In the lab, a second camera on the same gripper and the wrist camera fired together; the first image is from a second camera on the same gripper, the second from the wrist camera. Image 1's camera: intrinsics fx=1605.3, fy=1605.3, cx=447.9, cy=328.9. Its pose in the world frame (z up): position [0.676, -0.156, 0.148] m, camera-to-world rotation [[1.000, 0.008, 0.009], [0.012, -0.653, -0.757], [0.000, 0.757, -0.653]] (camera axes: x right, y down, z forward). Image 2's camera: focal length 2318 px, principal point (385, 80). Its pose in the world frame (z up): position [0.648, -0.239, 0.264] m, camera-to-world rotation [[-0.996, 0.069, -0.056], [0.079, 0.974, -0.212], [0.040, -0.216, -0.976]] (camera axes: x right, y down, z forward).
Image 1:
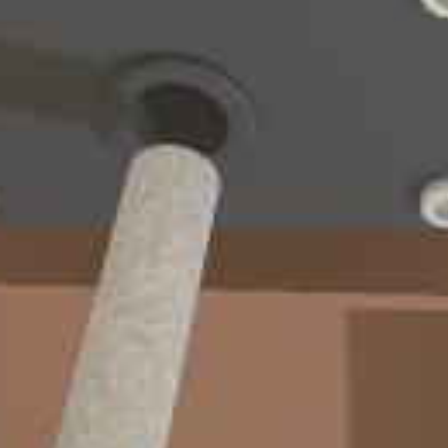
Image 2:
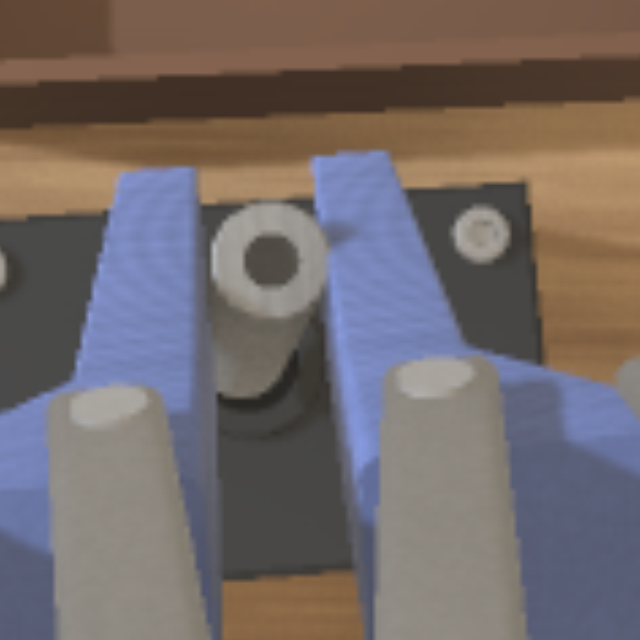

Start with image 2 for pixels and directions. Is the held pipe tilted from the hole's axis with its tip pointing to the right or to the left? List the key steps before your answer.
Tip at (241, 354)
50 mm back along its center line: (262, 287)
If it were straight, that would be at (228, 289)
The difference has a component of 34.6 px to the right
At about 13.17 px/mm, that's 34.6 / 13.17 = 2.6 mm
Its tail end leans asin(2.6 / 50) = 3° that way, so its tip points to the left
=> Left
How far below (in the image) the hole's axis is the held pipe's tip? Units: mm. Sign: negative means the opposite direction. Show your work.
Tip at (241, 354), hole at (249, 361)
Gap along the axis ≈ 7.5 mm
Pushed straight in, it lands at (243, 361)
Its miss has a component of 0.1 px toward the bottom of the picture
Scale that way ≈ 9.92 px/mm
Offset = 0.1 / 9.92 = 0.0 mm
=> 0.0
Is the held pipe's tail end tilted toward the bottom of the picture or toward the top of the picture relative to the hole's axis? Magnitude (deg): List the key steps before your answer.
Tip at (241, 354)
50 mm back along its center line: (262, 287)
If it were straight, that would be at (228, 289)
The difference has a component of 1.7 px toward the top of the picture
At about 12.99 px/mm, that's 1.7 / 12.99 = 0.1 mm
Its tail end leans asin(0.1 / 50) = 0° that way
=> 0°
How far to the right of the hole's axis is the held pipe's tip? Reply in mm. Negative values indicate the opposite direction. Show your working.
Tip at (241, 354), hole at (249, 361)
Gap along the axis ≈ 7.5 mm
Pushed straight in, it lands at (243, 361)
Its miss has a component of 6.3 px to the left
Scale that way ≈ 10.0 px/mm
Offset = 6.3 / 10.0 = 0.6 mm
=> -0.6
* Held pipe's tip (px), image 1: (174, 178)
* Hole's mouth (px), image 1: (176, 124)
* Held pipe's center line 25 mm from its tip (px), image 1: (125, 384)
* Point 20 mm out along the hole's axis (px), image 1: (151, 275)
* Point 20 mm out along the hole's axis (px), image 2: (245, 340)
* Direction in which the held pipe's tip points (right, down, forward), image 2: [-0.09, 0.22, 0.97]
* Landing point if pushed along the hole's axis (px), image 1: (183, 125)
